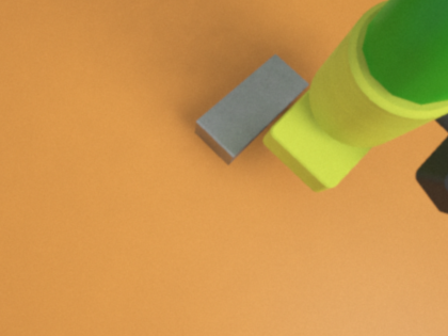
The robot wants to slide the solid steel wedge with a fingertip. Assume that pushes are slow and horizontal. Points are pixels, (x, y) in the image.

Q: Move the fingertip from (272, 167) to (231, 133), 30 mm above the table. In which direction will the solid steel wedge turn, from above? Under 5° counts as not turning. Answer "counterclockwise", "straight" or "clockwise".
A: clockwise
